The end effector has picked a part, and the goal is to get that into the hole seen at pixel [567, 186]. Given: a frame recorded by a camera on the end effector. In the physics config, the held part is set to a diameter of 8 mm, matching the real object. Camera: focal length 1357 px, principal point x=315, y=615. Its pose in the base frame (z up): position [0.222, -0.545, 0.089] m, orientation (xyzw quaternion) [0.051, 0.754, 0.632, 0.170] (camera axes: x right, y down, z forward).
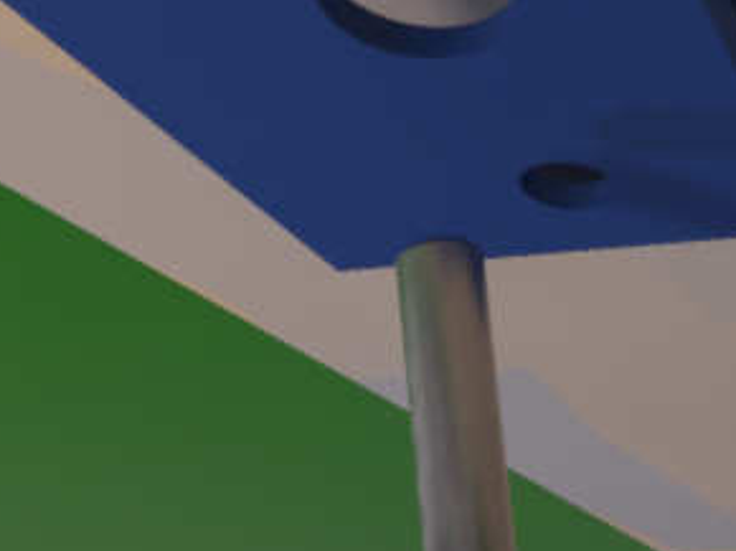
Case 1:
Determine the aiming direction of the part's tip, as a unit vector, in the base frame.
[0.26, -0.11, -0.96]
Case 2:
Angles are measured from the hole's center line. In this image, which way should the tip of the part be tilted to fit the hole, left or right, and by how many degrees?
Right, 16 degrees
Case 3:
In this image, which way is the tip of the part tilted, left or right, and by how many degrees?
Left, 16 degrees
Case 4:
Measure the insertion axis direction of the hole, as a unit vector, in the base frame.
[0.00, 0.00, -1.00]
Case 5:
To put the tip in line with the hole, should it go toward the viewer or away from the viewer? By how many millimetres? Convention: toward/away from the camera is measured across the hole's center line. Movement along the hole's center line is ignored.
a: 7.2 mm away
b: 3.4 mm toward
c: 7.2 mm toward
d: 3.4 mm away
a
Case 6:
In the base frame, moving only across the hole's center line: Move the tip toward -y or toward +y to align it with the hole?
+y
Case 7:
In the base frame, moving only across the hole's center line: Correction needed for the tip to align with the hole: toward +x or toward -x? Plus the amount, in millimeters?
-x, 8.7 mm
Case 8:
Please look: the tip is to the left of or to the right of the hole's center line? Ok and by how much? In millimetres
Left, 10.8 mm
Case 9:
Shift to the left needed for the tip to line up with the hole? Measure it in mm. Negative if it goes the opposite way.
-10.8
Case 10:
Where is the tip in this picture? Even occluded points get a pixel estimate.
x=438, y=248
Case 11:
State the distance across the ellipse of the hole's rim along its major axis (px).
98 px
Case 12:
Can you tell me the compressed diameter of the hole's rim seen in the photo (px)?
47 px
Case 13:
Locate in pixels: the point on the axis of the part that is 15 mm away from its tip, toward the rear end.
x=454, y=409
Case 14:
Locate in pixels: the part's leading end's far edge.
x=437, y=261
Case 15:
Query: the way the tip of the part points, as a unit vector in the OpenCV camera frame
[-0.09, -0.99, 0.12]
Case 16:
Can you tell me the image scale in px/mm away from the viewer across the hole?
5.0
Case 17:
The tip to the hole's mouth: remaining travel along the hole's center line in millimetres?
11.5 mm
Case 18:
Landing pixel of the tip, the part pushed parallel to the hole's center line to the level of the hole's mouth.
x=460, y=131
